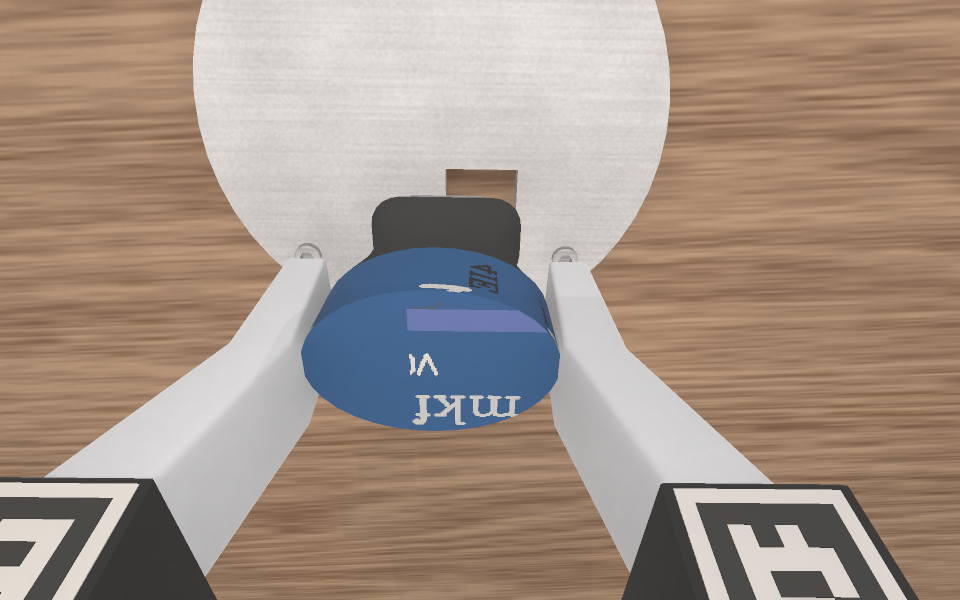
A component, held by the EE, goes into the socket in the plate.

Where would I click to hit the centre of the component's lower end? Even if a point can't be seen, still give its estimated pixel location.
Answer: (448, 228)

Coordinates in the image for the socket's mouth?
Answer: (481, 204)

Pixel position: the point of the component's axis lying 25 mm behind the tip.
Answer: (441, 281)

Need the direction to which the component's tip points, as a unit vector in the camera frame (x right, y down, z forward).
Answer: [0.00, -0.49, 0.87]

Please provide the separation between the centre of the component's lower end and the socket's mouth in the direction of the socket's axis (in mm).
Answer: 17.3 mm

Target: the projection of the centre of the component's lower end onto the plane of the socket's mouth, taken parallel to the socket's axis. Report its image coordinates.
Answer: (450, 201)

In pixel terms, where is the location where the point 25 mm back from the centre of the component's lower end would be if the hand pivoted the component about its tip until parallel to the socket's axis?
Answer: (442, 281)
